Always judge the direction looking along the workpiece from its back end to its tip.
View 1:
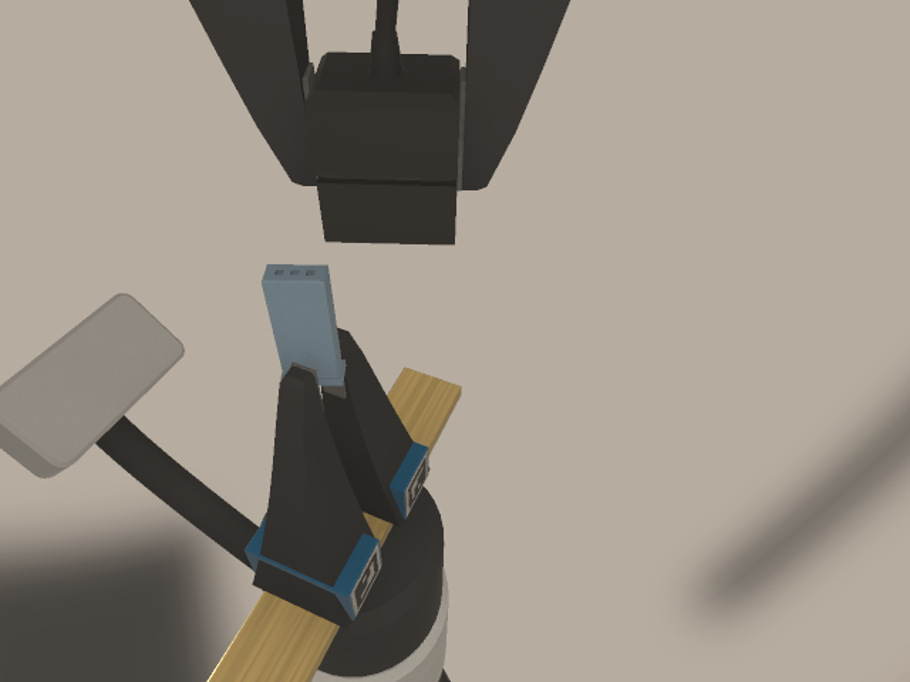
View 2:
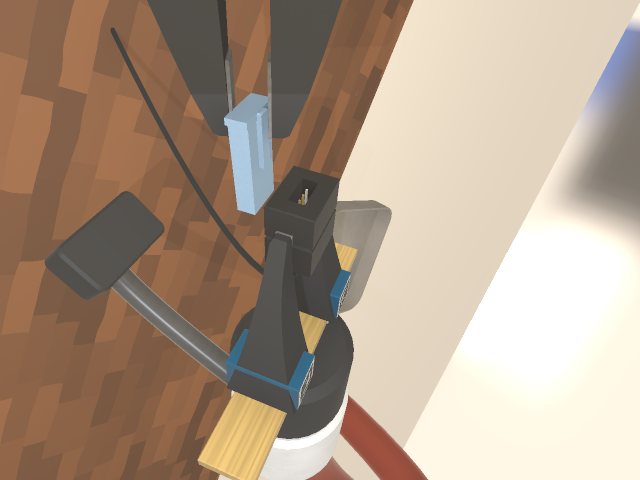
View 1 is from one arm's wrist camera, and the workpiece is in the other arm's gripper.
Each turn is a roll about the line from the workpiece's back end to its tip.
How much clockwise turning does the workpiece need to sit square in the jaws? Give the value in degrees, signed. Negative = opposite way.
-23
